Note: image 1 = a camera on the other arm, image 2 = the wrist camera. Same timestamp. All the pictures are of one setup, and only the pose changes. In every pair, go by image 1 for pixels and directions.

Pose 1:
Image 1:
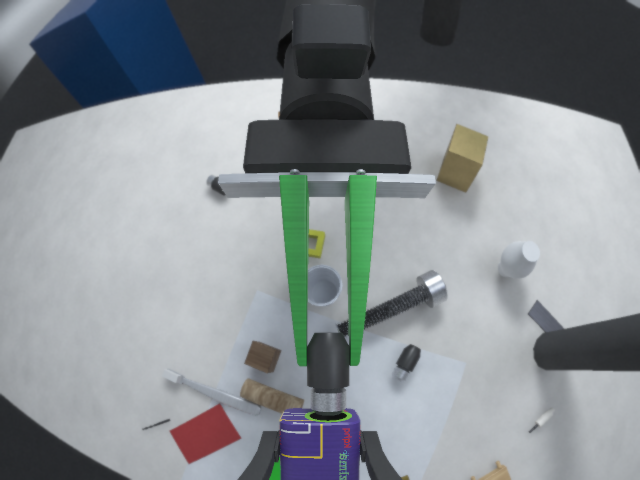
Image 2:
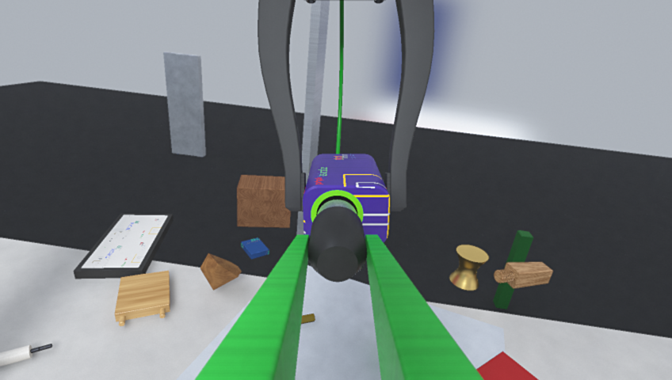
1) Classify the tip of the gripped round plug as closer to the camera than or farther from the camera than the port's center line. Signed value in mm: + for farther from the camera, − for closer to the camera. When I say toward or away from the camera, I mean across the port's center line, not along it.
0.0
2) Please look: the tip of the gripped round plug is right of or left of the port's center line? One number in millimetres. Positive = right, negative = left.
0.0
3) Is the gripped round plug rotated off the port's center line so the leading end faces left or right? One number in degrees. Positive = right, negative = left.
0

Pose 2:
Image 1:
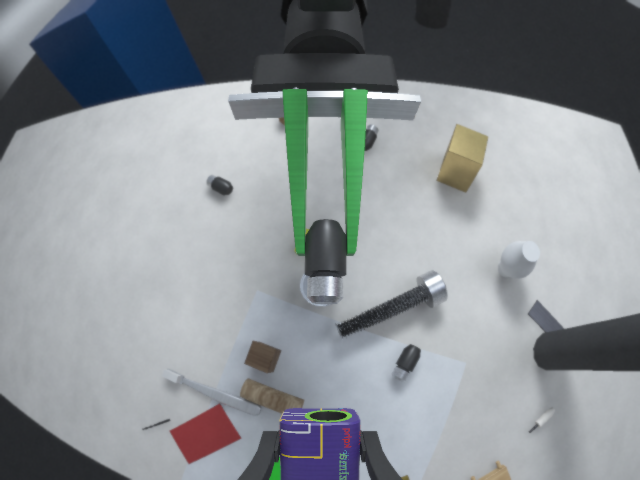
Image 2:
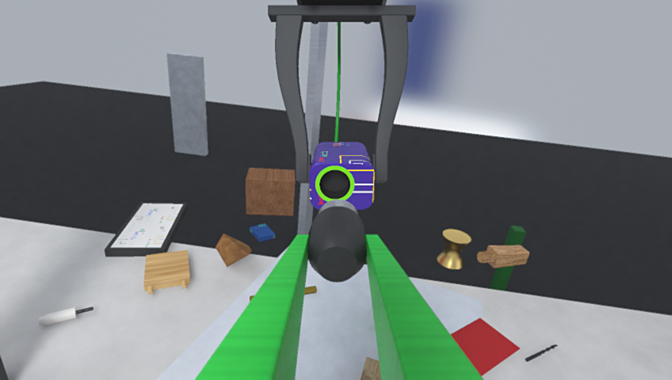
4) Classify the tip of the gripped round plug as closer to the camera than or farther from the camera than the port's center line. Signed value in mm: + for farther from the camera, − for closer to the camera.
-3.9
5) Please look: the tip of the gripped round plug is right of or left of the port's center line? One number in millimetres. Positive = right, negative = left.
-1.5
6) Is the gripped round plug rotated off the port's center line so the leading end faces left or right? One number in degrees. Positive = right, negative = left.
-1

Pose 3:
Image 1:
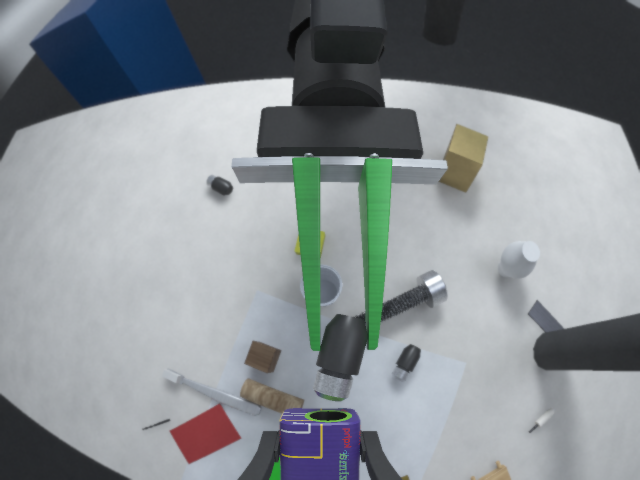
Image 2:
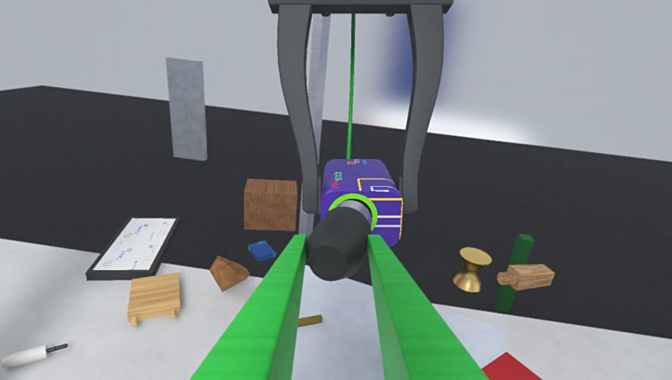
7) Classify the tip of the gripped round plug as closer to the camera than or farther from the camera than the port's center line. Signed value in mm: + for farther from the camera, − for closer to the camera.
-4.1
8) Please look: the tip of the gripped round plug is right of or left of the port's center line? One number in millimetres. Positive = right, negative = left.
+0.6
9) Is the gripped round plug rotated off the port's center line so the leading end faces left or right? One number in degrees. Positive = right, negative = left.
-14

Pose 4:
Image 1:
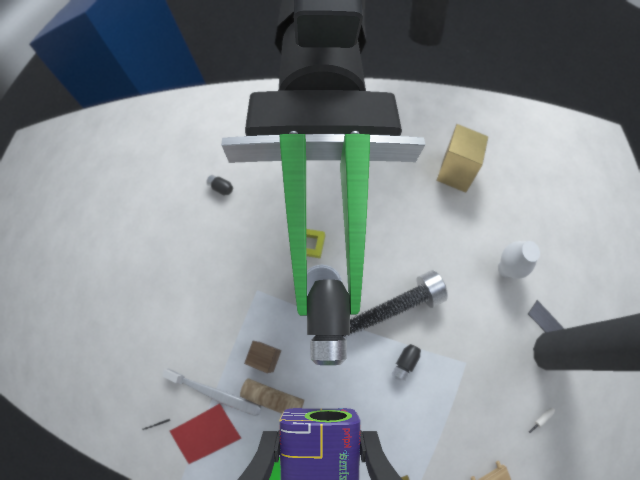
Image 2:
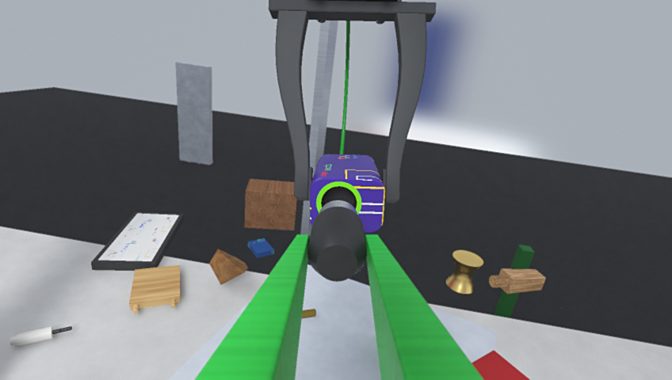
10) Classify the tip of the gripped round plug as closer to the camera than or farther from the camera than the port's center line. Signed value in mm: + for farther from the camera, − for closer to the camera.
-2.7
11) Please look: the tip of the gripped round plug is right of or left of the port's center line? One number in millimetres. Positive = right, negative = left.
+0.2
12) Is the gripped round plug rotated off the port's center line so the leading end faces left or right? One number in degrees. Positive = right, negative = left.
0

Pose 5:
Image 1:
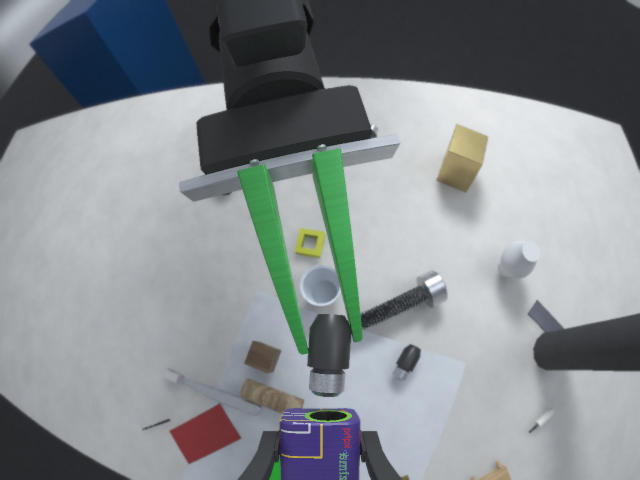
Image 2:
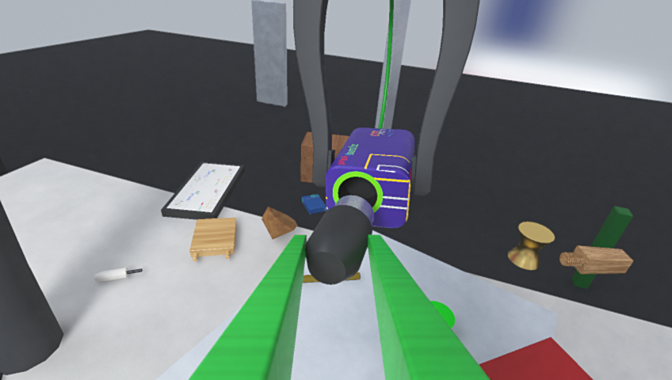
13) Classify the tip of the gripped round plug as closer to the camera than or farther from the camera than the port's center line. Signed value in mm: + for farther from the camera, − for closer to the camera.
+2.2
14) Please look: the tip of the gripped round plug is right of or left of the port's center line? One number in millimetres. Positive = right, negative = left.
-1.0
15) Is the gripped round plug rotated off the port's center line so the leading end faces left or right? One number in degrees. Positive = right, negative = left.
-4
